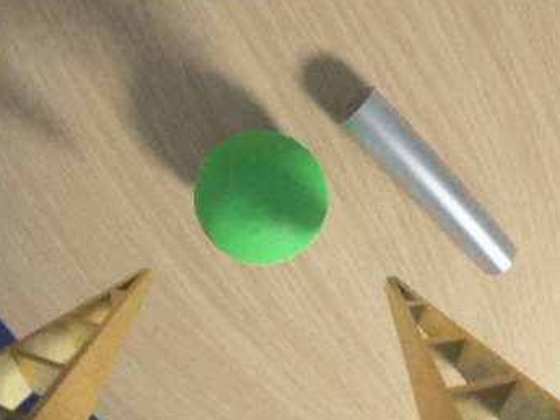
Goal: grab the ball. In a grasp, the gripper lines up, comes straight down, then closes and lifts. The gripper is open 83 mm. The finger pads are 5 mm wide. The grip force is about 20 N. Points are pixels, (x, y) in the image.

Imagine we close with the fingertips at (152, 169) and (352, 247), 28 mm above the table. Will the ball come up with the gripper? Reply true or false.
true
